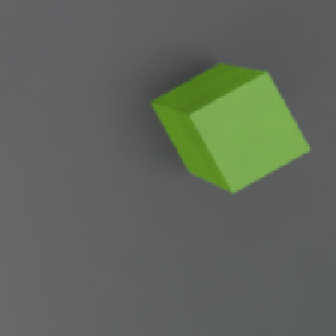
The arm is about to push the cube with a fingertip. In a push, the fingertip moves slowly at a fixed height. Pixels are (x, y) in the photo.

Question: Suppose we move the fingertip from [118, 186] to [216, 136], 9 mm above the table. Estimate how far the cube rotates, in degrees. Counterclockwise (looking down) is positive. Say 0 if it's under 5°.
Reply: 35
